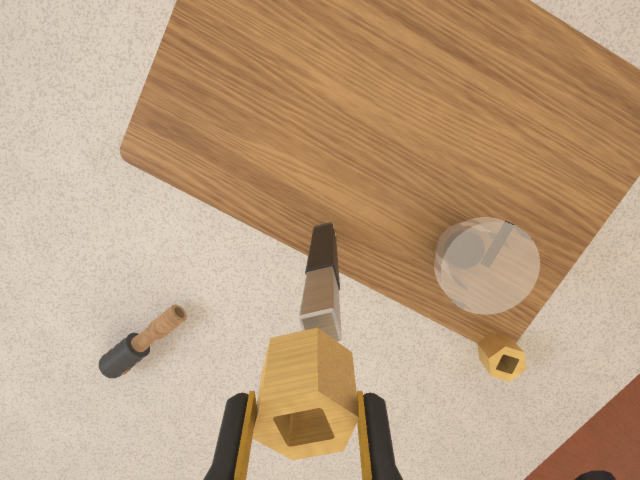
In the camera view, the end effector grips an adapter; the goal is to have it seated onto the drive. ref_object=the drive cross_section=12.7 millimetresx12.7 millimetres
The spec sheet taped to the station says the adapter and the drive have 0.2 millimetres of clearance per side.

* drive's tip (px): (320, 329)
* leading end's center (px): (306, 361)
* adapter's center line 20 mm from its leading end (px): (304, 420)
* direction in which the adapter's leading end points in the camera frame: [-0.01, -0.49, 0.87]
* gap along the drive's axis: 15.6 mm
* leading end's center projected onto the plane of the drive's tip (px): (308, 336)

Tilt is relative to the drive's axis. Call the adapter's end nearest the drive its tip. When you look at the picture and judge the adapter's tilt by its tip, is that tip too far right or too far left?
The tip is too far left.

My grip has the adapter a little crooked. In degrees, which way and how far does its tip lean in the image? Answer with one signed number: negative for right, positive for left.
2.8°

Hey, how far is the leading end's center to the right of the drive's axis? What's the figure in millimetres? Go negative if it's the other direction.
-3.8

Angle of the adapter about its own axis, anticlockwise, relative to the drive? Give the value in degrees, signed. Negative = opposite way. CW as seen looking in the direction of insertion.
1.4

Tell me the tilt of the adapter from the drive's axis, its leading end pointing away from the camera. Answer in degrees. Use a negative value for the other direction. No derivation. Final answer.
-15.4

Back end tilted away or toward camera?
away

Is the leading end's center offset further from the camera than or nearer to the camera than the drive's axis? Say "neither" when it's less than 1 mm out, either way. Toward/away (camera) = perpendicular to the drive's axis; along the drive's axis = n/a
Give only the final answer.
further

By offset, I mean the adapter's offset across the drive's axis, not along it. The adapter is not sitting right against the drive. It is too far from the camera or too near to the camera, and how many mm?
Too far from the camera, by 3.0 mm.
